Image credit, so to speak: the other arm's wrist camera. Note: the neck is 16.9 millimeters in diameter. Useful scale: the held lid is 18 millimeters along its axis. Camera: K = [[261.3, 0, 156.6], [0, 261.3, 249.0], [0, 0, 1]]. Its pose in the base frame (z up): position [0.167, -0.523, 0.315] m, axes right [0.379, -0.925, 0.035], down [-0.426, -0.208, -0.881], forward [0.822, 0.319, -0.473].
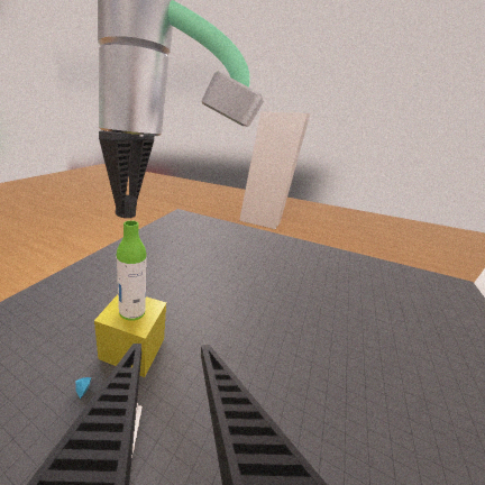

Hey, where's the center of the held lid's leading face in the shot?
[125, 214]
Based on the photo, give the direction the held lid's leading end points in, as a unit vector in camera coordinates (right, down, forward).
[-0.15, 0.84, 0.51]
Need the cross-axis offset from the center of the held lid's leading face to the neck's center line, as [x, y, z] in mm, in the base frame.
[4.8, -4.4, 0.0]
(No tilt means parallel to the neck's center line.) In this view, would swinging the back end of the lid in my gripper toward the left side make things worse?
No
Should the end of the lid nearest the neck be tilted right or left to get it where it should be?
right
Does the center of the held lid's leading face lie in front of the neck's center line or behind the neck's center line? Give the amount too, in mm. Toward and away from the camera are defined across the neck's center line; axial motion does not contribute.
Hard to tell from this view: probably between 5.0 mm in front and 9.0 mm behind. I'd look again from closer, or from another side.
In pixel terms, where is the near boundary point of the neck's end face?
[131, 226]
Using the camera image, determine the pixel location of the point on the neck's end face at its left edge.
[123, 223]
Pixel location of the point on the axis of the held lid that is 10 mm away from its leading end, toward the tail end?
[126, 205]
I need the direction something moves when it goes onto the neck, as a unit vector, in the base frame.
[0.00, 0.00, -1.00]
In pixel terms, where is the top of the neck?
[131, 223]
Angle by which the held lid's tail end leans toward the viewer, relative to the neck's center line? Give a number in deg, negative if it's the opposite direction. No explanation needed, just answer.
4
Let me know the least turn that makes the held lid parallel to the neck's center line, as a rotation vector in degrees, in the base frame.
[-7, 0, 0]
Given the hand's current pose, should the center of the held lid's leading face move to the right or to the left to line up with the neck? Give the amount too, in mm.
6.1 mm right
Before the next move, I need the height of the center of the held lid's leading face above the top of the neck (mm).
11.6
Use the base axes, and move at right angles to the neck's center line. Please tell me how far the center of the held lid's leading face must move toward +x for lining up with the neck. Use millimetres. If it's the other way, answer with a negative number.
4.8
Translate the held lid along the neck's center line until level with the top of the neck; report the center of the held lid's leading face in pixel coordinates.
[125, 223]
